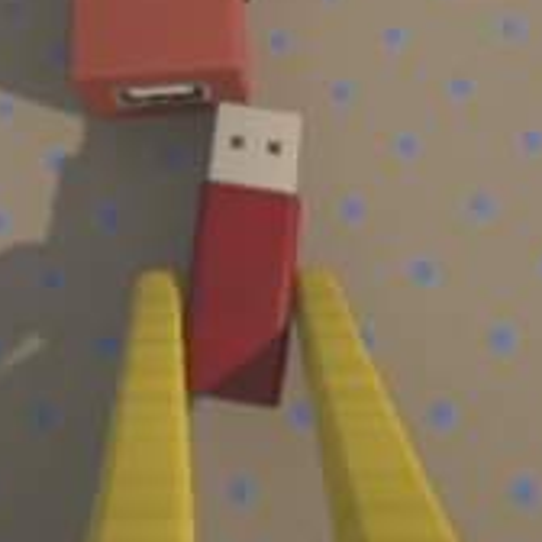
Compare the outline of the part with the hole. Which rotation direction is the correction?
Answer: Counterclockwise
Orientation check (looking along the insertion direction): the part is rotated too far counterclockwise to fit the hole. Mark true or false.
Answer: False
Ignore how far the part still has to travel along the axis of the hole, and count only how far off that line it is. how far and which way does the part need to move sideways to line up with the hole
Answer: 14 mm left
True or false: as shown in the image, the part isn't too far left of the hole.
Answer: True
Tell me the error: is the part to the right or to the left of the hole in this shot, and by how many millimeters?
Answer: To the right, 14 millimeters
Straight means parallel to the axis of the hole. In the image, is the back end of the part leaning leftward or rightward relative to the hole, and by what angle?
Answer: Leftward, 10°
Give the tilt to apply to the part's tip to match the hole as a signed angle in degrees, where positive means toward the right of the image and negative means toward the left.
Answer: -10°
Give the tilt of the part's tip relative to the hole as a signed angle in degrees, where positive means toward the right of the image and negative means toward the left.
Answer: +10°
